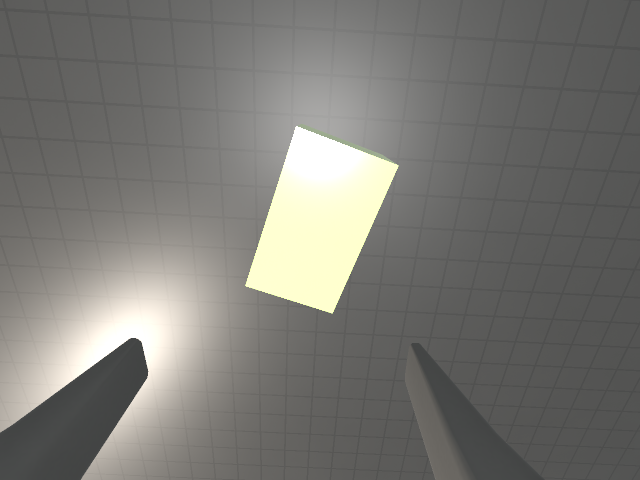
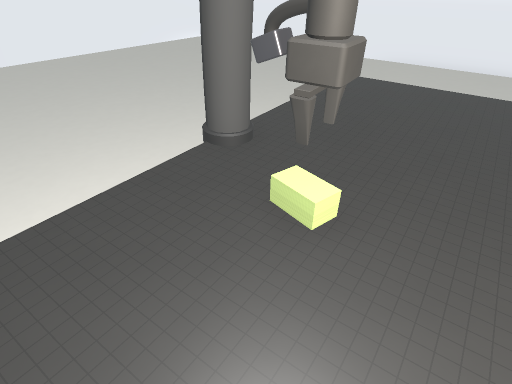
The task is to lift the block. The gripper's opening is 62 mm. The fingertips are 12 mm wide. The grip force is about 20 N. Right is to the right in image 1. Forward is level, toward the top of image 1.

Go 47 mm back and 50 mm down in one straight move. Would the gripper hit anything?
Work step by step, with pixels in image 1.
Path of the gripper's tip: (275, 359) to (296, 362)
Height above the table: 103 mm to 52 mm
Nothing is in the way.
Answer: No.
